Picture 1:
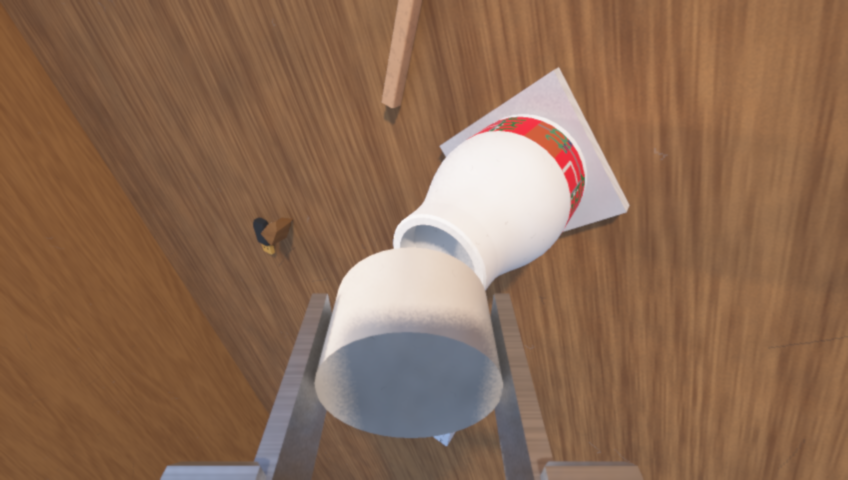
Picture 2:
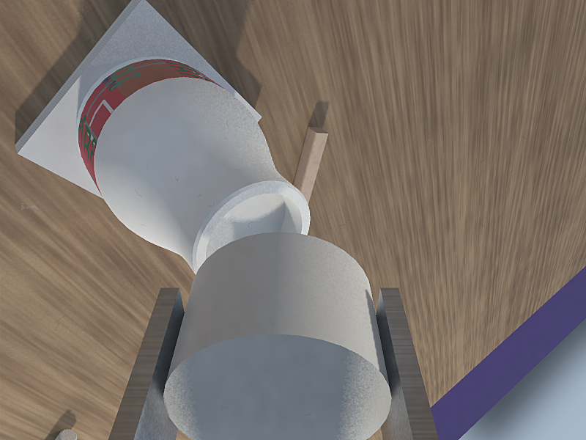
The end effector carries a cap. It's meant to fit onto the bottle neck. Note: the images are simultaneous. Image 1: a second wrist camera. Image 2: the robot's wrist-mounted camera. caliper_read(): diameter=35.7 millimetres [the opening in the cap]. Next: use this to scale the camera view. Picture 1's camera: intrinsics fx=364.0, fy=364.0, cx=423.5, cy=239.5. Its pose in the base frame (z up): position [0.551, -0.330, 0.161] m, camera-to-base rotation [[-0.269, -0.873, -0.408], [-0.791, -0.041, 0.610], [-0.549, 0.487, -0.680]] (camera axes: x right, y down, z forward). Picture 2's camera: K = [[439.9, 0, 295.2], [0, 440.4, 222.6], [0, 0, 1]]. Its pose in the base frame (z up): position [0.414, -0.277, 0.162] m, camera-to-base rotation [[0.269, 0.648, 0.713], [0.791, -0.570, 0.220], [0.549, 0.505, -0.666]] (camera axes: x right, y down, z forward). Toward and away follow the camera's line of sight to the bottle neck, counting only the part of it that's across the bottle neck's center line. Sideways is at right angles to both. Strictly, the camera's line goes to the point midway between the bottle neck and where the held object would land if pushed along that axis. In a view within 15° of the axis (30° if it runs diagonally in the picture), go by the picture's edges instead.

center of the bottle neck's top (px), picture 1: (435,264)
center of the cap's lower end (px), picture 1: (412,305)
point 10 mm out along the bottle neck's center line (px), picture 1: (417,281)
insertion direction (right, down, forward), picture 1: [0.55, -0.49, 0.68]
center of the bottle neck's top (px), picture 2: (256,242)
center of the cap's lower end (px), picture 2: (281,301)
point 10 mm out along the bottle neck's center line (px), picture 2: (276,264)
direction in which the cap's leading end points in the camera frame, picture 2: [0.00, -0.59, 0.81]
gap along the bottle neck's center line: 19.9 mm
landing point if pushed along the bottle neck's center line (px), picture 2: (240,253)
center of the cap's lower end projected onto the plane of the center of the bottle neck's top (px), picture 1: (449,266)
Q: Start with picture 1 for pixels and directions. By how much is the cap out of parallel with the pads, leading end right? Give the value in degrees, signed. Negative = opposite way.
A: 0
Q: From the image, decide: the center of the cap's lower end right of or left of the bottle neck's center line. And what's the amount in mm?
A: right, 3.5 mm
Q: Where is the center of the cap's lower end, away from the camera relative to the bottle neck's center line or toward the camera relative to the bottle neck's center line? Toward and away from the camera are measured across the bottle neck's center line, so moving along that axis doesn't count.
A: toward
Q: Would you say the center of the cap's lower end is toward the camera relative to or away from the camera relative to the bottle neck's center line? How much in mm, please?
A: toward, 3.7 mm
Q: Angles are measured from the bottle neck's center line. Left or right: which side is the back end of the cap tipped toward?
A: Right
